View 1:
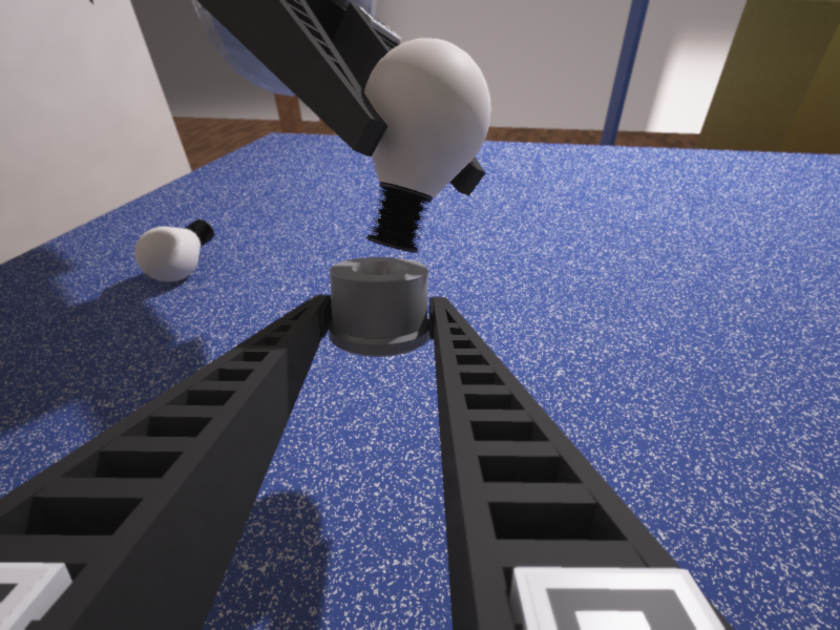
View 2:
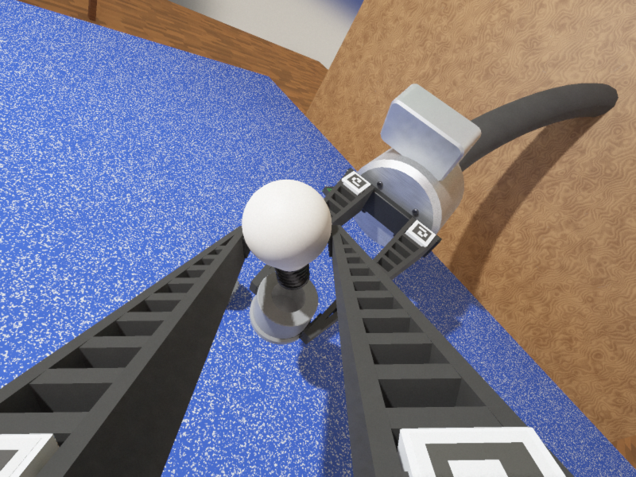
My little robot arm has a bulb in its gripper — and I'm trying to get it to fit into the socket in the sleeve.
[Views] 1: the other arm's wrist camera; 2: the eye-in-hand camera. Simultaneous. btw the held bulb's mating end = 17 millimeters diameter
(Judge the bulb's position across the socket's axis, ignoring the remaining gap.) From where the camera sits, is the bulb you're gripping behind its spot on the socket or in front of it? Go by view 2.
Behind

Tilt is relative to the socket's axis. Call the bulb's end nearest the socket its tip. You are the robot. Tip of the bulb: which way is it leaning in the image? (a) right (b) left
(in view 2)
a
